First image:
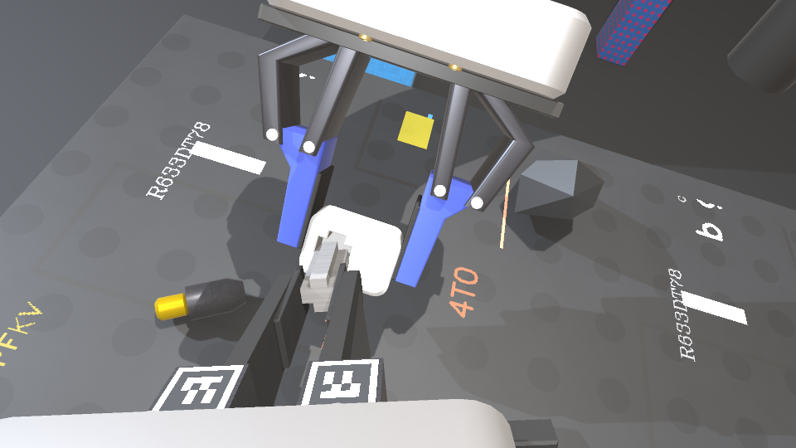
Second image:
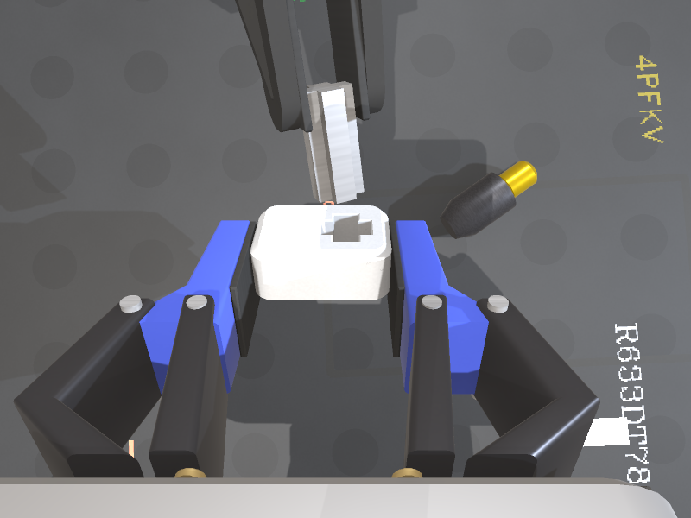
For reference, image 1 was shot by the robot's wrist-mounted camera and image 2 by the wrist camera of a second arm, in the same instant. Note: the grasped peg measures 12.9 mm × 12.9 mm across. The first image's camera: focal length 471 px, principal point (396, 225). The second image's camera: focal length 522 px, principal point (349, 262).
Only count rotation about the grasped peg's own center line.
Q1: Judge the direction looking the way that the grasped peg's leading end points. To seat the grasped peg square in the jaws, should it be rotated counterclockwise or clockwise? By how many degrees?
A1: 0°

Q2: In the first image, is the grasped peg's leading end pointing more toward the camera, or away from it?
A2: Away

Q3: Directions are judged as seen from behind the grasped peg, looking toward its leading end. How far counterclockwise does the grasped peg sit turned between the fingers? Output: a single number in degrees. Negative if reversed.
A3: 0
